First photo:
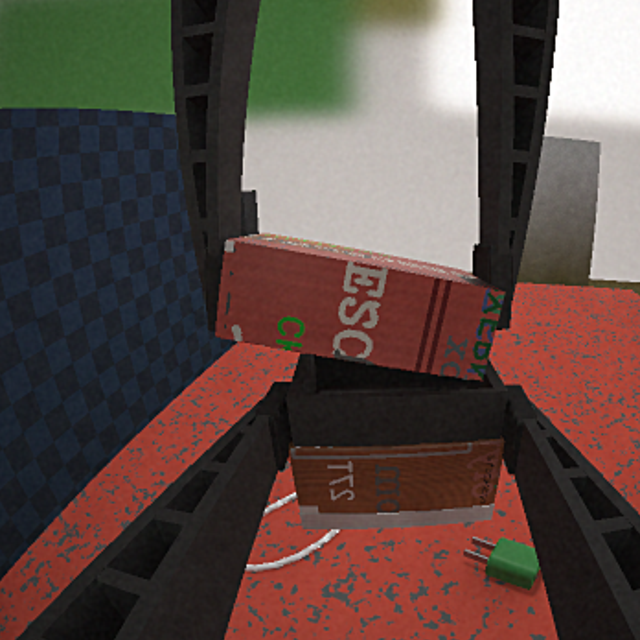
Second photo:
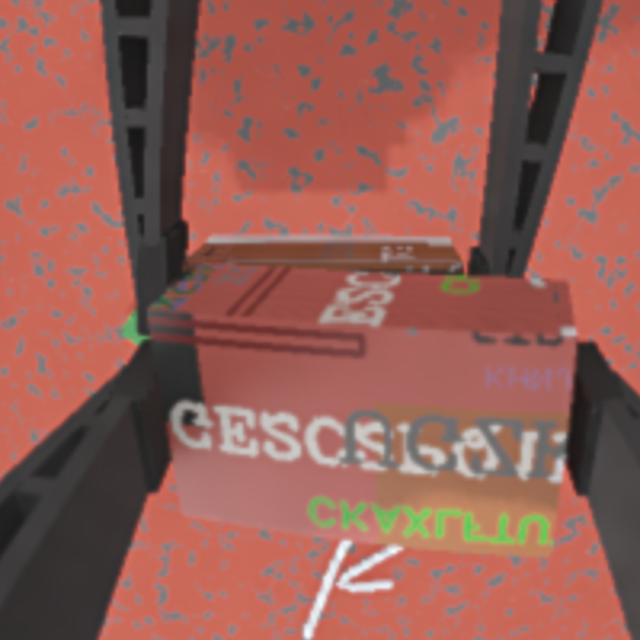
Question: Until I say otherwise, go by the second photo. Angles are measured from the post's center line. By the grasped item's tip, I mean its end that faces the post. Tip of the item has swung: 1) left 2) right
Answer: 2
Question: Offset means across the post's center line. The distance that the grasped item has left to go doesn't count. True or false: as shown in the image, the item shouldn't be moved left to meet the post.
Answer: False
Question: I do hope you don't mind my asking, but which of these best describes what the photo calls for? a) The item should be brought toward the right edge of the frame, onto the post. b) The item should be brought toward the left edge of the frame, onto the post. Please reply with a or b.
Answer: b
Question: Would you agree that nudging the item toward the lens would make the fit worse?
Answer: Yes
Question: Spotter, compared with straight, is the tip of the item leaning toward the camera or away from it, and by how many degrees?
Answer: Toward the camera, 8°
